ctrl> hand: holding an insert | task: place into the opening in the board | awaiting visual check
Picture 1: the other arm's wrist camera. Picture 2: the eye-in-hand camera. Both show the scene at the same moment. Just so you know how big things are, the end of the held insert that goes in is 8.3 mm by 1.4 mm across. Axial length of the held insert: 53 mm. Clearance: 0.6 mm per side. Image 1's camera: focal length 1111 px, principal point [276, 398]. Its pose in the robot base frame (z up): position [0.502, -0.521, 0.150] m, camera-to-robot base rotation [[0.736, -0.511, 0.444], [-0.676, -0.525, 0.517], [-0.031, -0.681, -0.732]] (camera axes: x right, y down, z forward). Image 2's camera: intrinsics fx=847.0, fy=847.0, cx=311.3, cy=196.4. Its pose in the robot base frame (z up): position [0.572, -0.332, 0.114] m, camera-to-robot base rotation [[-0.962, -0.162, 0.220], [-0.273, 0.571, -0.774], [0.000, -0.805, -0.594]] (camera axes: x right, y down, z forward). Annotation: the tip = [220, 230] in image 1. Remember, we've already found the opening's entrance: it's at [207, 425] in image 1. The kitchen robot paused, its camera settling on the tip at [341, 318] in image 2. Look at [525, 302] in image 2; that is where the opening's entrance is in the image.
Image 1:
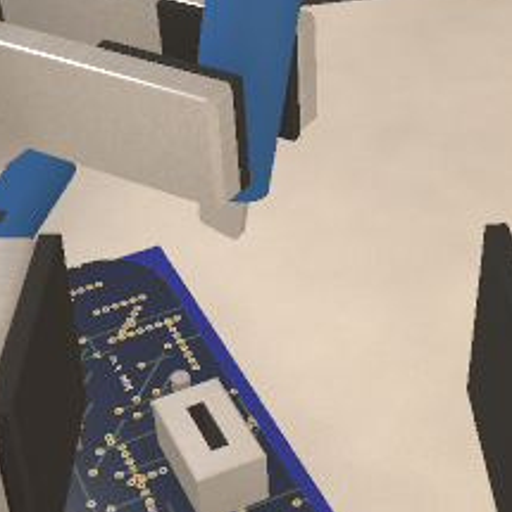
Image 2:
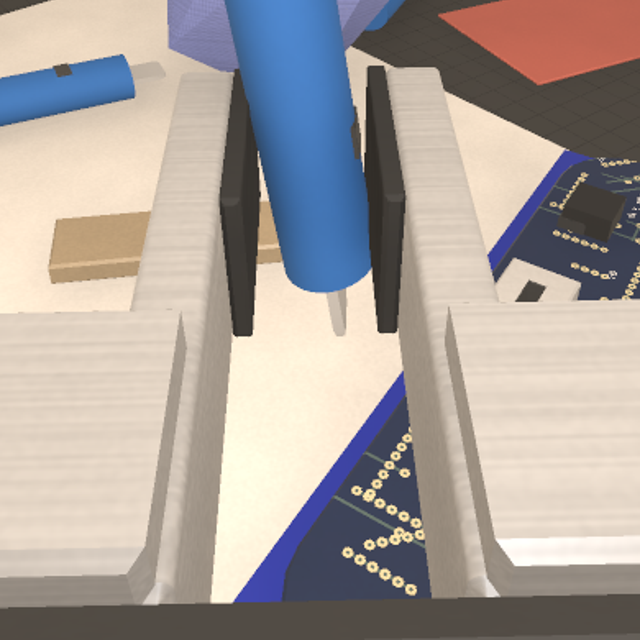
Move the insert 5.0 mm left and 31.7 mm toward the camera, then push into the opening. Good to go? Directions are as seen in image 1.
Not yet. Tilt the insert's upper end 11° left and 4° toward the camera, pivoting on its tip. Roll it 30° clockwise, as seen from its upper end. Then make that move, and push it straight in.

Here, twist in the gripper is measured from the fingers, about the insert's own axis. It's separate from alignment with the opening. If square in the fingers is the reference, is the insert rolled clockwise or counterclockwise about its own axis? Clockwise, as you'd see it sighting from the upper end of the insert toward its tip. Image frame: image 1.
Clockwise

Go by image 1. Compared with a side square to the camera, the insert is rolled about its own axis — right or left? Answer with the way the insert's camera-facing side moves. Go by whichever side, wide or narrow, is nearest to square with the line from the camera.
Left
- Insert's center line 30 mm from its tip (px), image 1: [244, 57]
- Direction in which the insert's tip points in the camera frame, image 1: [-0.15, 0.73, 0.66]
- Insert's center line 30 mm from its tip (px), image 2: [300, 103]
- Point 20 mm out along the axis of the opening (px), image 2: [548, 194]
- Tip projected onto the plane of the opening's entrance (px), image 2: [340, 381]
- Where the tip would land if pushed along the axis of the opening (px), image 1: [224, 284]
